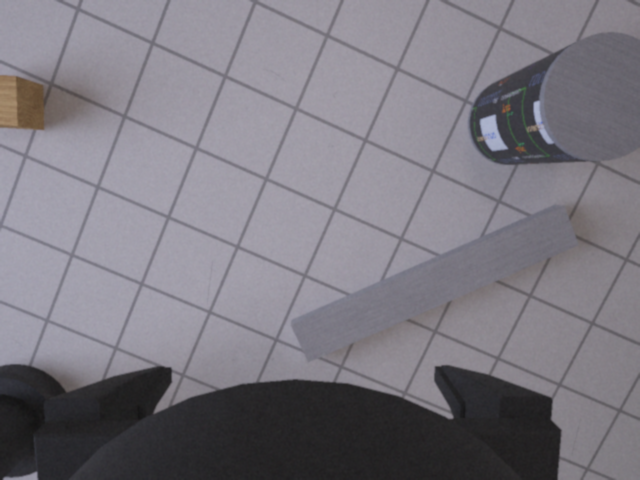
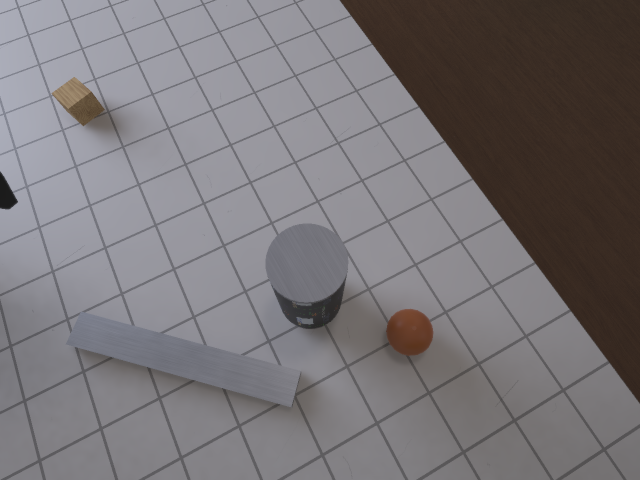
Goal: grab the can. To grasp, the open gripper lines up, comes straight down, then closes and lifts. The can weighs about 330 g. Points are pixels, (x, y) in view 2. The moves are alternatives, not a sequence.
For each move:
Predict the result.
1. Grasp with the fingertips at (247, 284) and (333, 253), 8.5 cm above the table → A finger hits the can on the way in.
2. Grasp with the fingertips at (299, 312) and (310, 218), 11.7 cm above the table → It's held firmly, and lifts cleanly.
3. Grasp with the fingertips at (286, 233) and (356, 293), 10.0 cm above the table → It's held firmly, and lifts cleanly.
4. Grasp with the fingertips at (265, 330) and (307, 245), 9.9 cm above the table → A finger hits the can on the way in.
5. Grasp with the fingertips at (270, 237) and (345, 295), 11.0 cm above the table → It's held firmly, and lifts cleanly.
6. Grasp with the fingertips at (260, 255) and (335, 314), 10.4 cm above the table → It's held firmly, and lifts cleanly.
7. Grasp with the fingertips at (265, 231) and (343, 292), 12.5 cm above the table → The fingers miss it, and close on air.
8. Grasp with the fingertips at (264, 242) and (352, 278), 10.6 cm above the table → It's held firmly, and lifts cleanly.
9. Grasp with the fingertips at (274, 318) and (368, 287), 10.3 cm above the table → It slips out as the fingers close.
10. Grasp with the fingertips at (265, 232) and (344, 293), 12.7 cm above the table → The fingers miss it, and close on air.
